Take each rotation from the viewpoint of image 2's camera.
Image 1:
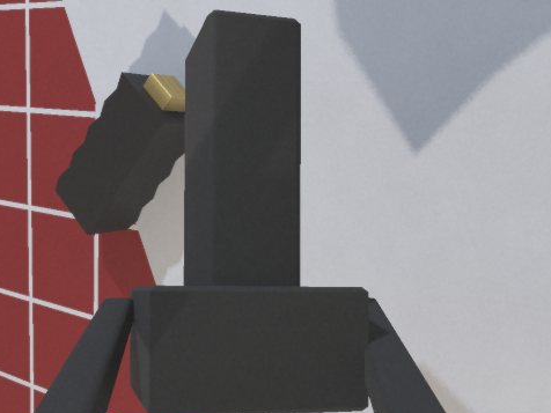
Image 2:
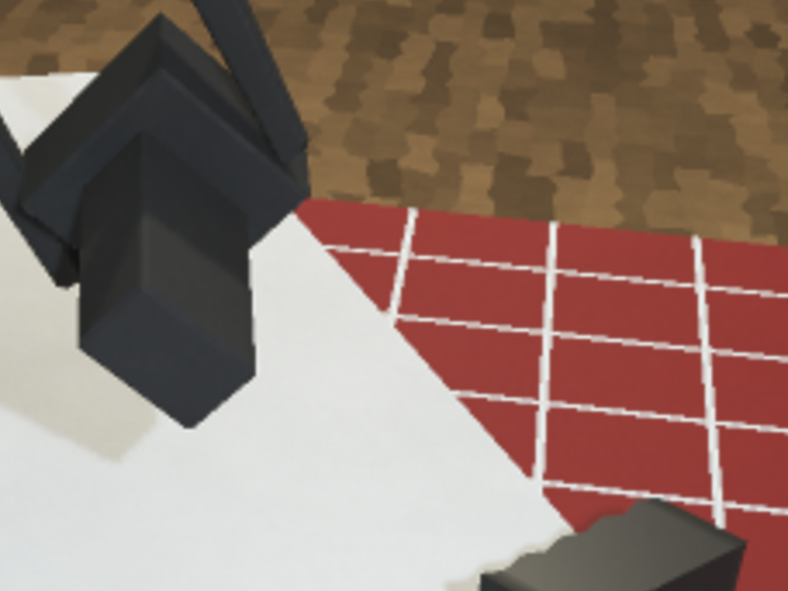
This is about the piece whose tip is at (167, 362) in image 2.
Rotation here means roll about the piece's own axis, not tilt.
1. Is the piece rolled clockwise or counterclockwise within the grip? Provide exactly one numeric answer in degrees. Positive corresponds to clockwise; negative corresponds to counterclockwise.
-14
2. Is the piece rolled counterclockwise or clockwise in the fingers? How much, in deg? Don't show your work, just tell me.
14 degrees counterclockwise
